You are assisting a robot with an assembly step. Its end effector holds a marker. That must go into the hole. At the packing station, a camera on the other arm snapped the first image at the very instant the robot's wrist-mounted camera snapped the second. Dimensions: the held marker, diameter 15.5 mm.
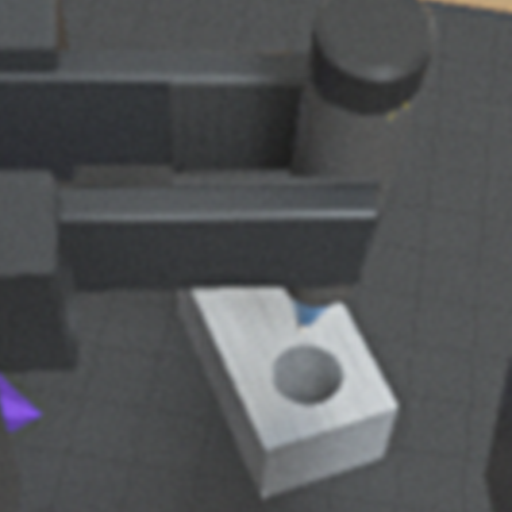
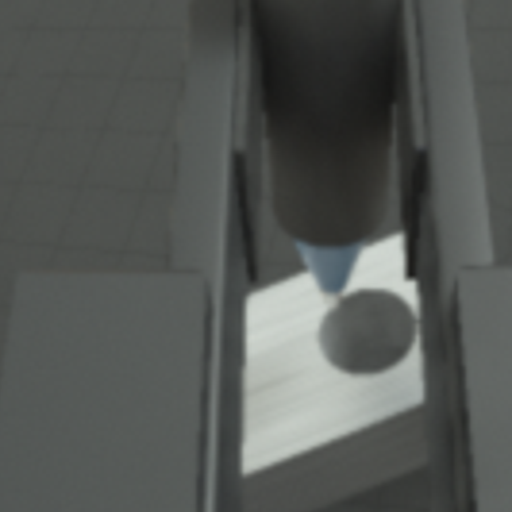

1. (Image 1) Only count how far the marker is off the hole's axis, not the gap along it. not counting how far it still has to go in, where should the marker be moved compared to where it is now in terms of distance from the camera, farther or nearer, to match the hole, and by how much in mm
nearer, 3 mm

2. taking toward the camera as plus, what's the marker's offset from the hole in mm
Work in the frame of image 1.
-3 mm

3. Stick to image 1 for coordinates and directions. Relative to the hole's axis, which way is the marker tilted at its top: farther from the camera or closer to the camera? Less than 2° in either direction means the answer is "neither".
closer

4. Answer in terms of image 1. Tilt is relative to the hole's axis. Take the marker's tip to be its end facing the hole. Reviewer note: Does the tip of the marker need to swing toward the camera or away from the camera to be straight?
The tip needs to swing 11° toward the camera.

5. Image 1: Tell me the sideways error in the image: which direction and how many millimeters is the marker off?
Left, 2 mm

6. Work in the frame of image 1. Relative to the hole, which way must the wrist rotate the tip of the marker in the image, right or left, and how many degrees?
Right, 3 degrees

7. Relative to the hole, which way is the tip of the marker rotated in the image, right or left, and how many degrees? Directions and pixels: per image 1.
Left, 3 degrees
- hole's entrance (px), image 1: (307, 374)
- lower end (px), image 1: (302, 329)
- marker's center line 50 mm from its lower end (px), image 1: (333, 200)
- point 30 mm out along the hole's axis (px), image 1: (319, 287)
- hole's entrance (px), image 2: (367, 331)
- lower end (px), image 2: (332, 304)
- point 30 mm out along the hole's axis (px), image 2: (326, 226)
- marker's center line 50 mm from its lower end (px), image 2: (328, 78)
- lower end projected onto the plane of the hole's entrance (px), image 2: (348, 342)
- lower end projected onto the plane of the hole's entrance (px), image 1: (298, 362)
